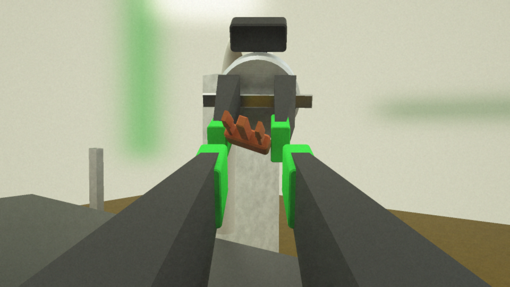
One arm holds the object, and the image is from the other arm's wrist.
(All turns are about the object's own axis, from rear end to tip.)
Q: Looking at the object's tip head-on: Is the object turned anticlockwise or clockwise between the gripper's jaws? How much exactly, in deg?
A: 18° clockwise
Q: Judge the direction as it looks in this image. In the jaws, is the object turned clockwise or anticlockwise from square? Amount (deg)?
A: 18° clockwise
